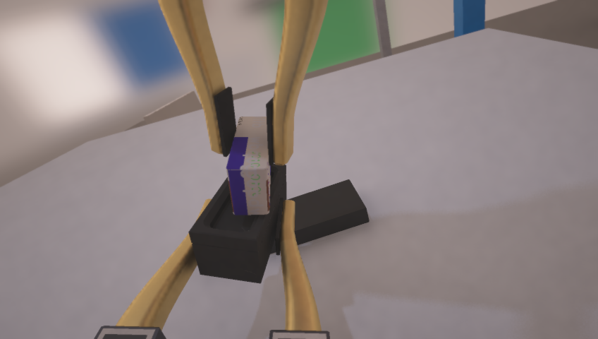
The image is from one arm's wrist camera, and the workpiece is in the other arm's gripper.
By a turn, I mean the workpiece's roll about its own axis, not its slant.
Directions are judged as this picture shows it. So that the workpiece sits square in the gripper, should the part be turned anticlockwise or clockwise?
clockwise
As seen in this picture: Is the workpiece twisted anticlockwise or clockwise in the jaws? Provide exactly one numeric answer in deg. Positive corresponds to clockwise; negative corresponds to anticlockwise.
-20
